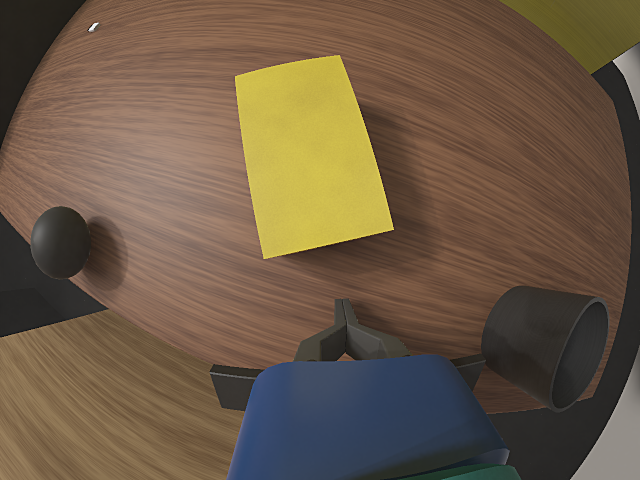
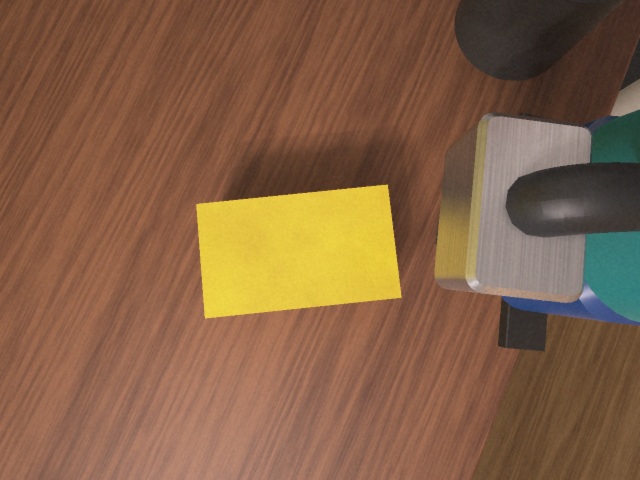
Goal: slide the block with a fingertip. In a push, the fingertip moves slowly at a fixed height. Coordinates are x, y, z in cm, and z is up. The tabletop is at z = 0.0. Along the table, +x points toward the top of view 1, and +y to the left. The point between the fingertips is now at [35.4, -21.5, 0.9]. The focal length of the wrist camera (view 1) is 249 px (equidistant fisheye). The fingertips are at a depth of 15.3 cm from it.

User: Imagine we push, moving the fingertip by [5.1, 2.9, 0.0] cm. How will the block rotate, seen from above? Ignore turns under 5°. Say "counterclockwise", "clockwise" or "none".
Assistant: clockwise
